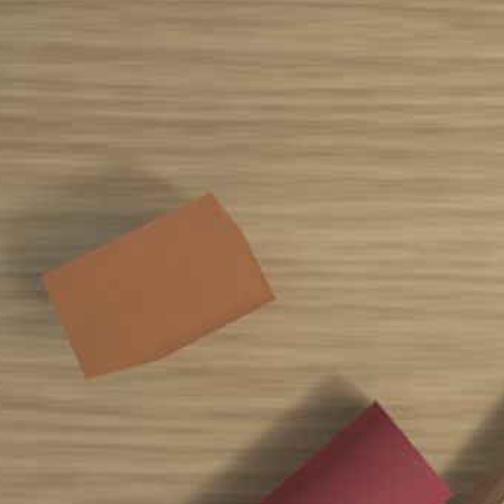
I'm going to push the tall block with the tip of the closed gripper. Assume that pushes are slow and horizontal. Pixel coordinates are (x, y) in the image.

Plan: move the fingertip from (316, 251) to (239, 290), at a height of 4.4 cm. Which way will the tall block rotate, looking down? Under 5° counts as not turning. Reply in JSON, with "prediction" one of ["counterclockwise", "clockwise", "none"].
{"prediction": "clockwise"}
